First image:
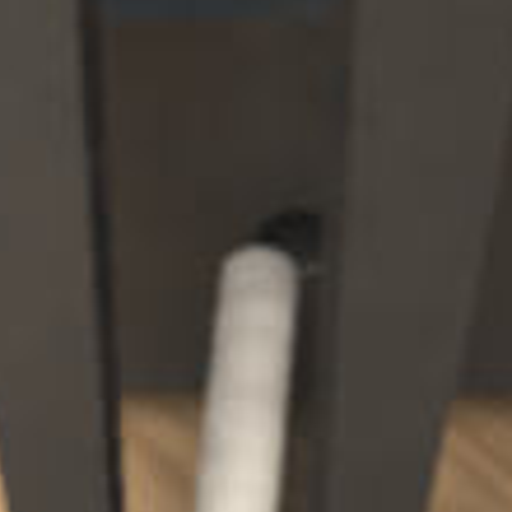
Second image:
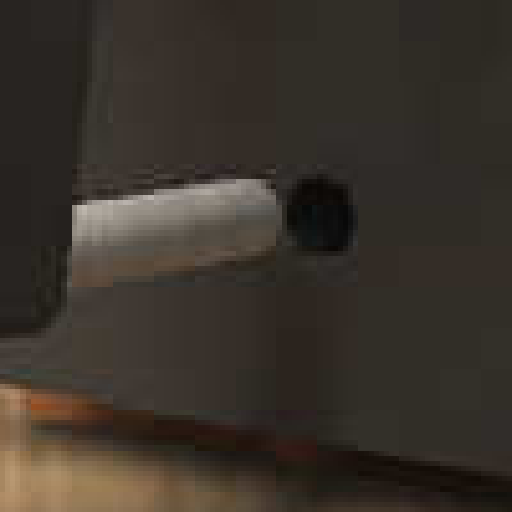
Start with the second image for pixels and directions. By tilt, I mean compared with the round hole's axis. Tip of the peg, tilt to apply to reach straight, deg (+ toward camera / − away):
-5°
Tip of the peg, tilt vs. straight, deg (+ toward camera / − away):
5°
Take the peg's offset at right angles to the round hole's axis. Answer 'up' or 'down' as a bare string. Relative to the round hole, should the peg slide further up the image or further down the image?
down
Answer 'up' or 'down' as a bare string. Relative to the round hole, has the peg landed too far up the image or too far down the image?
up
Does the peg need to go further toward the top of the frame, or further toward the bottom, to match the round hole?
Further toward the bottom
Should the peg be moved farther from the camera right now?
No
